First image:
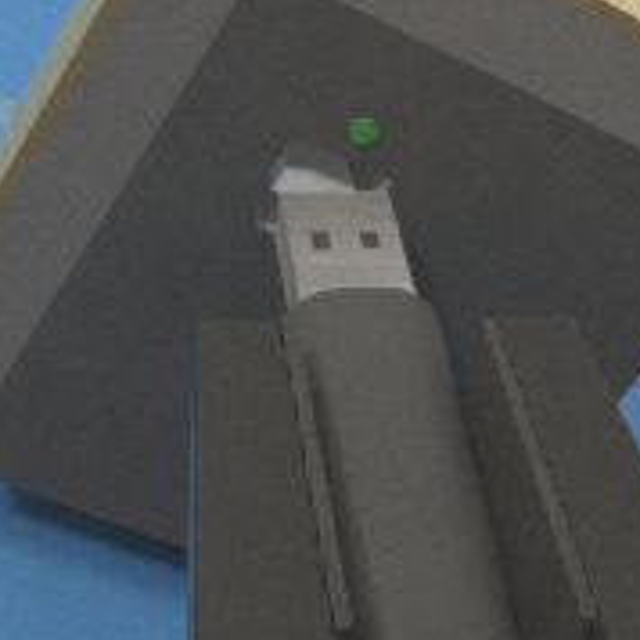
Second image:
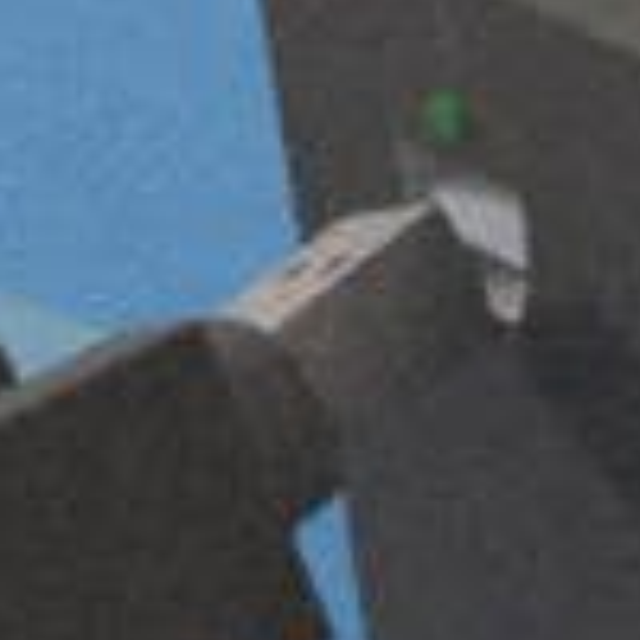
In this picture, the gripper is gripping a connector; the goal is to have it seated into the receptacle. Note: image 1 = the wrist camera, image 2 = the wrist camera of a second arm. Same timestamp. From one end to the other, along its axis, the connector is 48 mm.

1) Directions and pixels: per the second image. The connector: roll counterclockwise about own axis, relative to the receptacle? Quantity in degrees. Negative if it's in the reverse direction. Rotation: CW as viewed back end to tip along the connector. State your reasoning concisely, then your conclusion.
Across its tip, its midline runs from (395, 207) to (468, 335)
Matched to the receptacle, that would run from (418, 211) to (445, 331)
So it's rolled about 27° counterclockwise
So: 27
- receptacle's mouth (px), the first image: (315, 199)
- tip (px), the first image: (328, 228)
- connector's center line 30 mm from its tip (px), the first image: (396, 538)
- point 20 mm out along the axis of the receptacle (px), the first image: (353, 364)
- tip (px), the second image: (432, 272)
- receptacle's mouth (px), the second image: (466, 235)
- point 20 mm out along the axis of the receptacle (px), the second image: (149, 421)
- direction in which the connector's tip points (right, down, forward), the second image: [0.60, -0.58, 0.55]
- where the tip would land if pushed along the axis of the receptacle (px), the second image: (478, 244)
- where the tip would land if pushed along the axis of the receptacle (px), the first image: (323, 205)
